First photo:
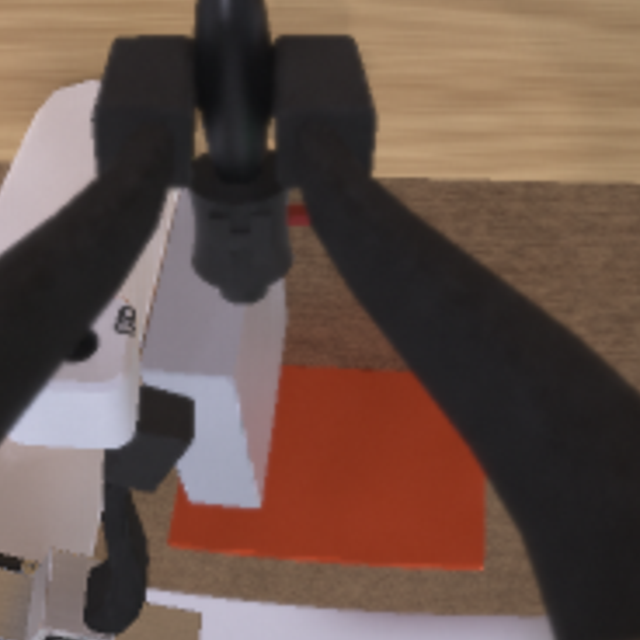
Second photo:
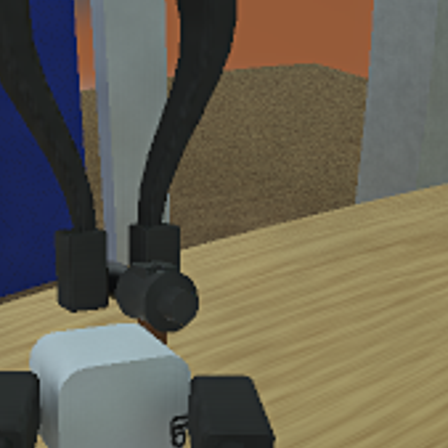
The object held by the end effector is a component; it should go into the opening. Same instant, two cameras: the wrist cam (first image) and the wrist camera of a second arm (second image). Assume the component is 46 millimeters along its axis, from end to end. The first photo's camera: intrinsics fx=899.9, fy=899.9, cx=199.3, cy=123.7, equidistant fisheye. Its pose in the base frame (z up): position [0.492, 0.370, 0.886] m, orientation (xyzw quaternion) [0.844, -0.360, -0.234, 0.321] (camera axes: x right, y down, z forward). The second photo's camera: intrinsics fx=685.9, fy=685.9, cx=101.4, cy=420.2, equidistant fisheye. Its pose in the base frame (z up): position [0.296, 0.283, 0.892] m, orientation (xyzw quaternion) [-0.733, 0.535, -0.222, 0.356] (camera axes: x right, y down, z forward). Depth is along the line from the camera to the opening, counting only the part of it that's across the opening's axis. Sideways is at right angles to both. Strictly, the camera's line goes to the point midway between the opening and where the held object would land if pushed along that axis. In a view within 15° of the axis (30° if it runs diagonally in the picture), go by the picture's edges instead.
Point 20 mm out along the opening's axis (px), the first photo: (59, 246)
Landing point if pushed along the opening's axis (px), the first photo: (240, 364)
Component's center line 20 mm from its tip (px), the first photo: (238, 161)
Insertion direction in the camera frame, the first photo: [0.00, 0.81, 0.59]
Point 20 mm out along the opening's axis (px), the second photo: (62, 330)

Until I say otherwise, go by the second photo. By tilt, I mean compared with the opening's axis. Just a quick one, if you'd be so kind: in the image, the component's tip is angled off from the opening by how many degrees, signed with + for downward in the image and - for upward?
-7°

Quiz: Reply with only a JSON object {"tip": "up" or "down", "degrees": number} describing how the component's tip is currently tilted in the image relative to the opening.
{"tip": "up", "degrees": 7}
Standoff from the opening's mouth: 0.0162 m
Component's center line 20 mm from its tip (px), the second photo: (138, 289)

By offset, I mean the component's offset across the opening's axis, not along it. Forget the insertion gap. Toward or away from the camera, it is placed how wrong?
Too far away from the camera

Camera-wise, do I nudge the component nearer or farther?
nearer
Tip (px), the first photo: (243, 288)
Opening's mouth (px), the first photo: (73, 343)
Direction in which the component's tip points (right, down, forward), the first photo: [0.06, 0.86, 0.50]
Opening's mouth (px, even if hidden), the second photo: (99, 369)
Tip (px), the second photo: (184, 307)
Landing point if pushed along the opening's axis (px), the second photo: (225, 335)
